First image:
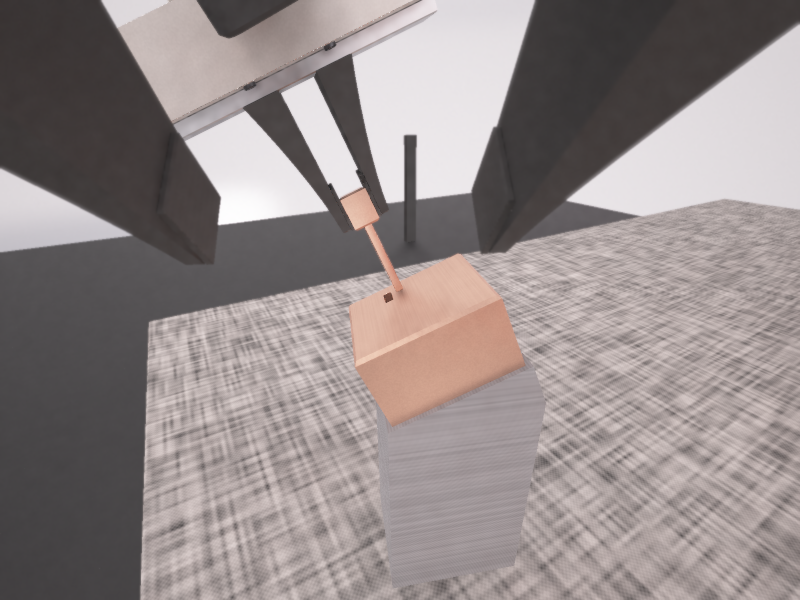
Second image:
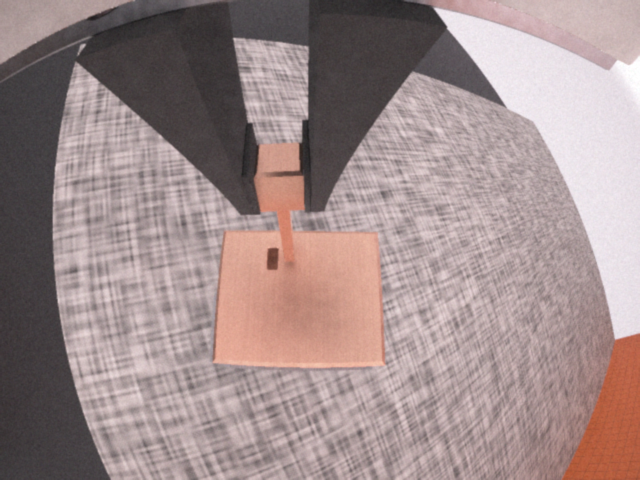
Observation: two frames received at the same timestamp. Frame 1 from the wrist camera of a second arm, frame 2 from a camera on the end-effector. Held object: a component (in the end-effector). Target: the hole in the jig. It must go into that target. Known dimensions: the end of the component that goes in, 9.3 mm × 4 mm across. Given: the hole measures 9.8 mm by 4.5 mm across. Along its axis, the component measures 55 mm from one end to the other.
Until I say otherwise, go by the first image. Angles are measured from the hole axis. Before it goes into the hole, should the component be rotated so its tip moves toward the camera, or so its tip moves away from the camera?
It should be rotated so its tip moves away from the camera.
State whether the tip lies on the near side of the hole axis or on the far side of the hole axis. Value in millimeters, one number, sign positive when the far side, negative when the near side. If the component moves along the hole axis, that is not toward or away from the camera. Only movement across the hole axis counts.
+2
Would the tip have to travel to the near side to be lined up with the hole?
Yes
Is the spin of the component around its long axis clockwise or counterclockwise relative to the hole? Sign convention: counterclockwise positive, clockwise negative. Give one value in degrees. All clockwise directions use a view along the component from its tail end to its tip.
+3
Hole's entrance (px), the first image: (388, 297)
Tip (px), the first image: (398, 288)
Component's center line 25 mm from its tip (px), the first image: (378, 246)
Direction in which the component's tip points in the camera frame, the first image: [0.42, 0.84, 0.34]
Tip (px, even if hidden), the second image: (289, 252)
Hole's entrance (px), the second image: (272, 258)
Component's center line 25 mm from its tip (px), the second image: (285, 218)
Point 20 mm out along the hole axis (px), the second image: (266, 239)
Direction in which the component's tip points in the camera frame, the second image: [-0.03, 0.49, 0.87]
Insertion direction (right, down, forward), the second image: [-0.04, 0.37, 0.93]
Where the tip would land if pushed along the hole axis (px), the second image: (289, 252)
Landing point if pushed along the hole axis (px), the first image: (399, 289)
